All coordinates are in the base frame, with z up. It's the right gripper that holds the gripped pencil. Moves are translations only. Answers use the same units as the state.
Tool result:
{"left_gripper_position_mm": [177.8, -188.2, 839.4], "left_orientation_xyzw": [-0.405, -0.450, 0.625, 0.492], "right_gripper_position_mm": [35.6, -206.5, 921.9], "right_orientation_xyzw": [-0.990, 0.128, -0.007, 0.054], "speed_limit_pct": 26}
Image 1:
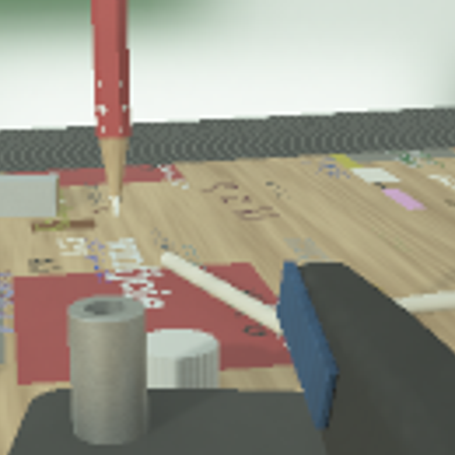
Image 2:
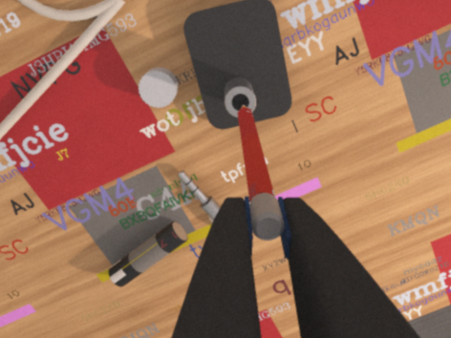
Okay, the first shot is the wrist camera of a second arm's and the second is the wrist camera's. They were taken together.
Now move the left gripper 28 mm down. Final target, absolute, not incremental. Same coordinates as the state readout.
[177.8, -188.2, 811.4]

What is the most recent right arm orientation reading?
[-0.990, 0.128, -0.007, 0.054]
